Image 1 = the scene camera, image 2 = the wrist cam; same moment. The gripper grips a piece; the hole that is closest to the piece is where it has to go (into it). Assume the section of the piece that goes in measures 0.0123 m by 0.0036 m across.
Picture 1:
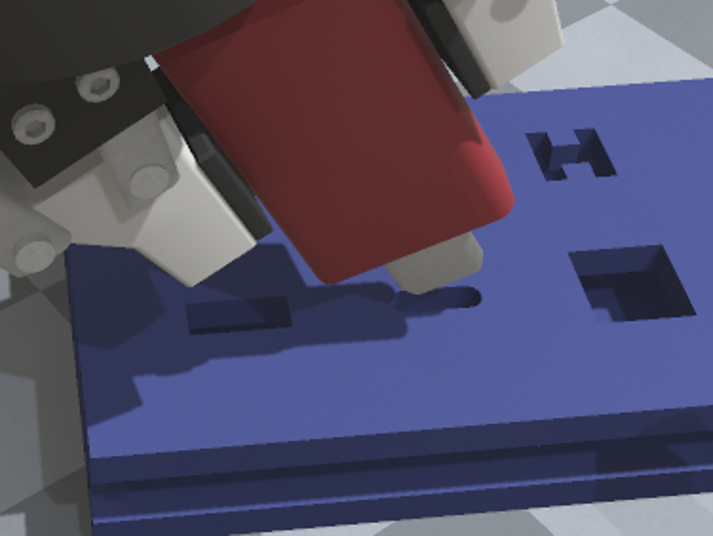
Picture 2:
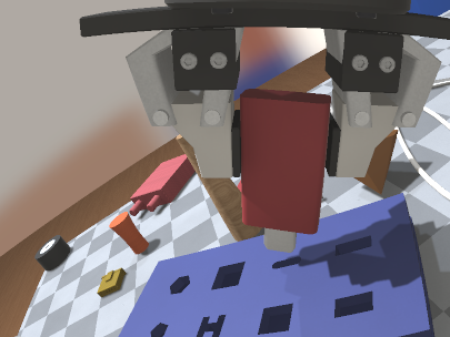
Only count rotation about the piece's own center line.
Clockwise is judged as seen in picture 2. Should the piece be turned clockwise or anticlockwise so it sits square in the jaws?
anticlockwise

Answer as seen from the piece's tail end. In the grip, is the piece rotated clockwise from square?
yes

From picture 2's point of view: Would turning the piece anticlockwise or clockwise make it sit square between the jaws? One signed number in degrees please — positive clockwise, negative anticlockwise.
-15

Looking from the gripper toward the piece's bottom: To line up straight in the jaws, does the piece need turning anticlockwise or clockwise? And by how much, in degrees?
15° anticlockwise
